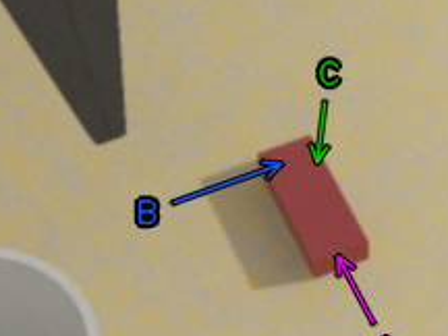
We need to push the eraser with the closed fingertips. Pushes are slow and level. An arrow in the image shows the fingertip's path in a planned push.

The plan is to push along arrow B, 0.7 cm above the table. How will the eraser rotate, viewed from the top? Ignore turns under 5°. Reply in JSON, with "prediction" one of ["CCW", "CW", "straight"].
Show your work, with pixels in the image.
The push goes from [173, 202] to [280, 164].
In the image, it goes mostly right.
The center of mass is at [312, 205].
The push's line passes above the center of mass.
Pushing right, above the center of mass, turns it clockwise.
Answer: {"prediction": "CW"}
